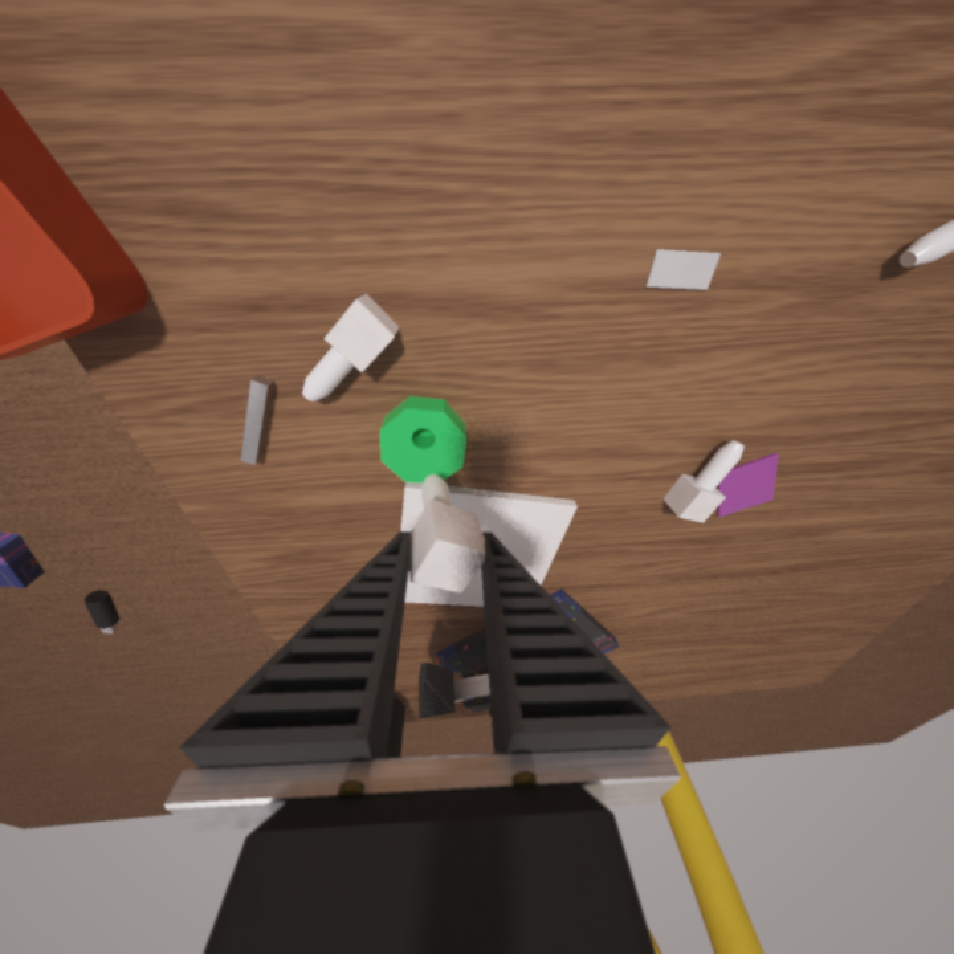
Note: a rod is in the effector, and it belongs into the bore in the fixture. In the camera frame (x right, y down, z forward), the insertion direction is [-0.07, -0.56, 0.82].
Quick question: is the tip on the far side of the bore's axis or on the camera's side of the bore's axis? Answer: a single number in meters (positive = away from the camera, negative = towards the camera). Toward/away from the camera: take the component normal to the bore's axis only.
+0.007
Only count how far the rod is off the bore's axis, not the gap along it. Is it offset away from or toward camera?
Away
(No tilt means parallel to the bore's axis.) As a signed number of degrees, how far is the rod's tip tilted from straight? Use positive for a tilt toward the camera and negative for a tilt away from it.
-4.0°
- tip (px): (432,480)
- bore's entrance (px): (423,438)
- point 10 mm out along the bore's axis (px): (422,447)
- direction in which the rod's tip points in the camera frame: [-0.22, -0.51, 0.83]
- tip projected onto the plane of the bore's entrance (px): (434,449)
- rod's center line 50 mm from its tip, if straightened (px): (427,552)
